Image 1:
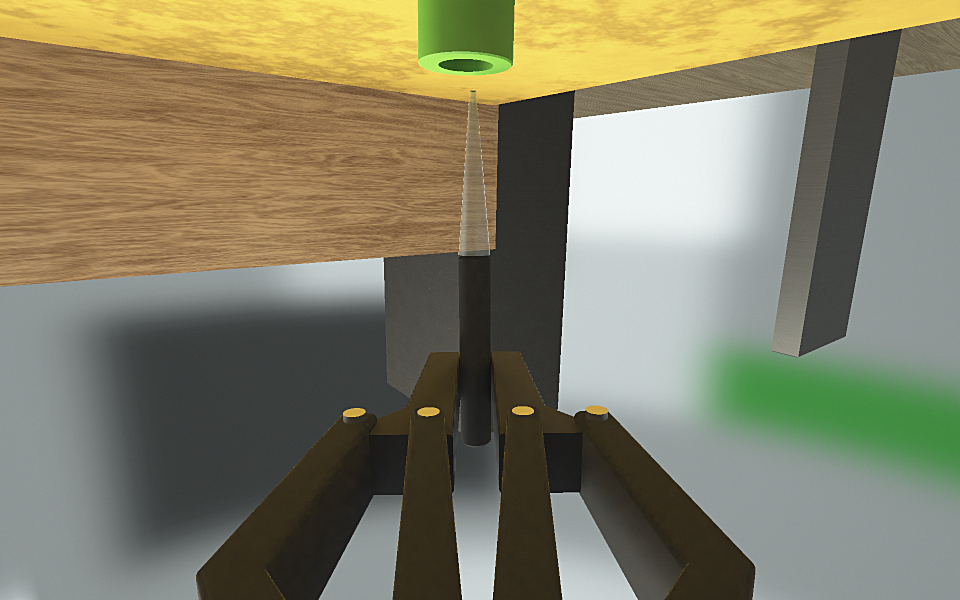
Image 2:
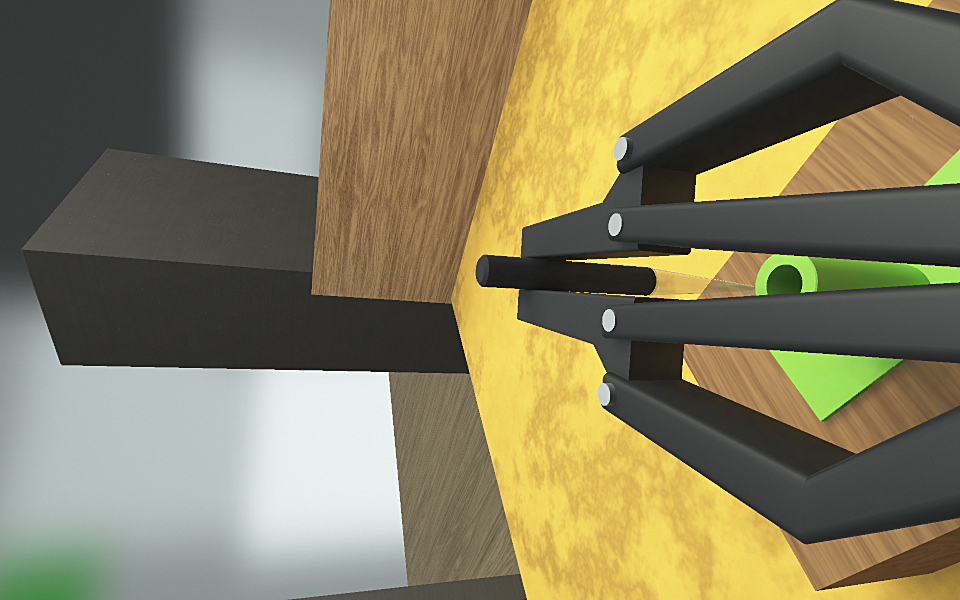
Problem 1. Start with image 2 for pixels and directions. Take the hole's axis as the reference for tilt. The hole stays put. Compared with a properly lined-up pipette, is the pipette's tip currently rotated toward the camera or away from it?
The tip is rotated 2° away from the camera.
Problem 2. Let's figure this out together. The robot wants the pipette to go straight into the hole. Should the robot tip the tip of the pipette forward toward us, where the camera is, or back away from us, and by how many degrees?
Forward toward us, 2 degrees.
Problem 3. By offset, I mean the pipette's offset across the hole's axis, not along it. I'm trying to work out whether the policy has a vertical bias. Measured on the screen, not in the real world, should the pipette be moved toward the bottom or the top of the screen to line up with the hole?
Top
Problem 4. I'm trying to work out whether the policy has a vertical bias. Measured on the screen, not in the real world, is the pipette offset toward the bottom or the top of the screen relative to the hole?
Bottom
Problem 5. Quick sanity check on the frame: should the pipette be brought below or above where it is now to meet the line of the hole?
Above
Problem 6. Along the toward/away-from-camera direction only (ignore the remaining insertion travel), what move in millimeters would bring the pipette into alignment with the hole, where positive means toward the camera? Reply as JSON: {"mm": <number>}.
{"mm": 8.0}
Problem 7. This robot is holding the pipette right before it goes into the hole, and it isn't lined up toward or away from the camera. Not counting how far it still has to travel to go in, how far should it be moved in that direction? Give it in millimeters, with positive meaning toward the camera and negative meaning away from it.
+8.0 mm
